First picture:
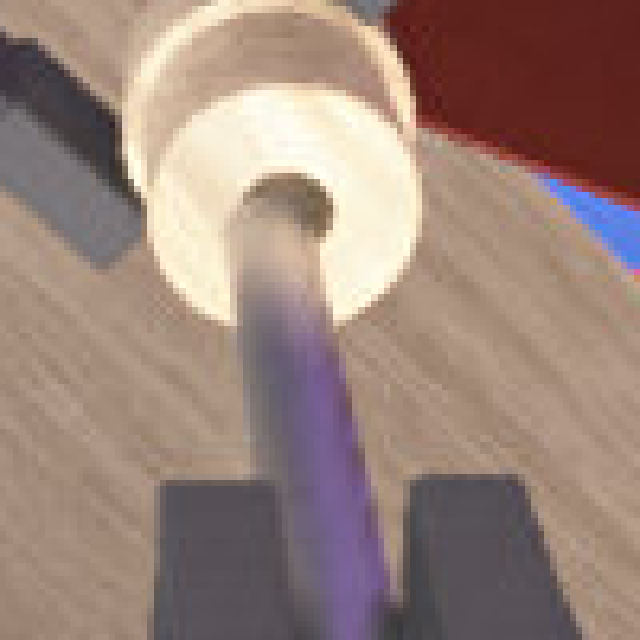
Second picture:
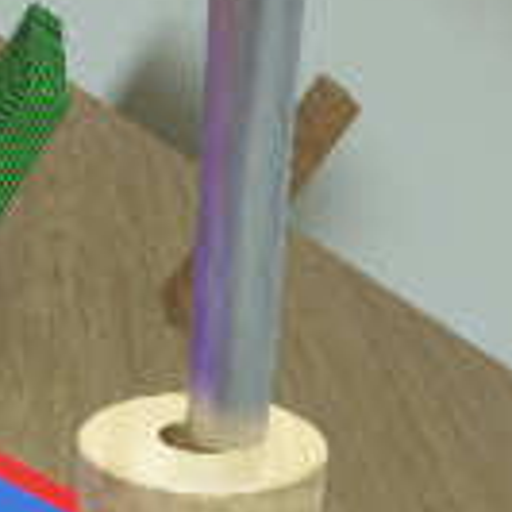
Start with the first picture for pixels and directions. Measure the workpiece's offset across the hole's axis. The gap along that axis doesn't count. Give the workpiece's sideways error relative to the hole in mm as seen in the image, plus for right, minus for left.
-2 mm
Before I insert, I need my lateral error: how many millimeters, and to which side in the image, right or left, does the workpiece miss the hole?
2 mm, left
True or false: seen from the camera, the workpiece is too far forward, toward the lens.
False
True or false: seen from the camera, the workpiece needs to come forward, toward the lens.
True
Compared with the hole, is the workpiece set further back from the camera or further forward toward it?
Further back
